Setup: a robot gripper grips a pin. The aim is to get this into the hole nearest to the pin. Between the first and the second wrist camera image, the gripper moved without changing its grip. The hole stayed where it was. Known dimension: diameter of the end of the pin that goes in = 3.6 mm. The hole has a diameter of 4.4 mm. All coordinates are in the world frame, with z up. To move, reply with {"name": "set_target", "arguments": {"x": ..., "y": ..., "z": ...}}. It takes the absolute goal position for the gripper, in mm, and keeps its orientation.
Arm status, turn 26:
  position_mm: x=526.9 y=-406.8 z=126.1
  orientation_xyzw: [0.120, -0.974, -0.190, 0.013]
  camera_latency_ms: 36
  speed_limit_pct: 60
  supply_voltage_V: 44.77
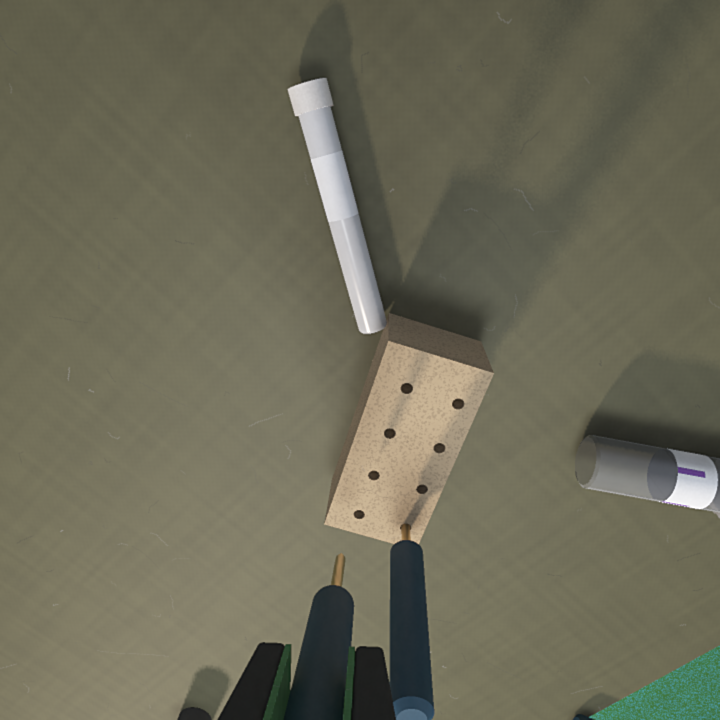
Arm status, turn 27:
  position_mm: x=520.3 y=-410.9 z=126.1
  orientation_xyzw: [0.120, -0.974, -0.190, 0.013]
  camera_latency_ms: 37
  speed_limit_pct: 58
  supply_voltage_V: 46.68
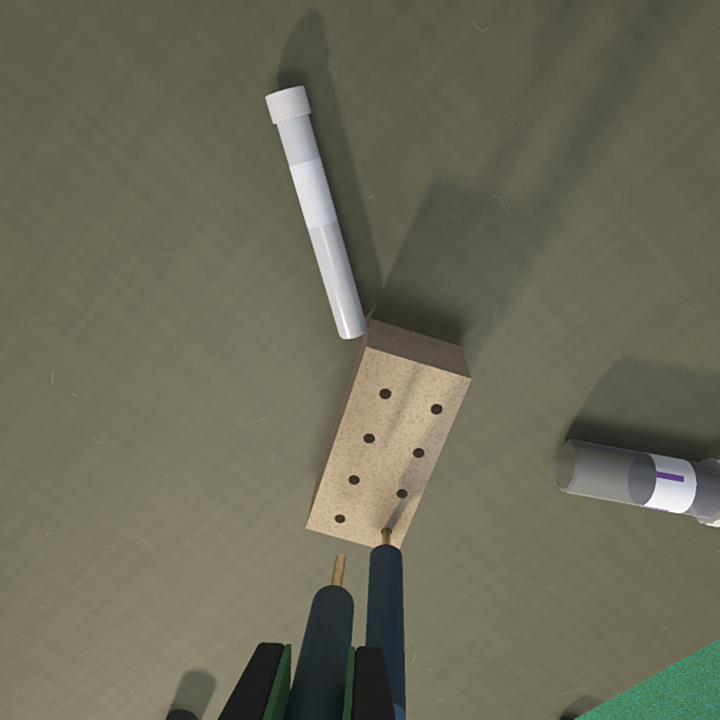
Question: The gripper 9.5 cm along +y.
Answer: {"name": "set_target", "arguments": {"x": 520.3, "y": -315.9, "z": 126.1}}
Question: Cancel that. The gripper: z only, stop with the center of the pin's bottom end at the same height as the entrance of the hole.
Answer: {"name": "set_target", "arguments": {"x": 520.3, "y": -410.9, "z": 107.1}}
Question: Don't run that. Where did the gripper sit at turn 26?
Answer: x=526.9 y=-406.8 z=126.1
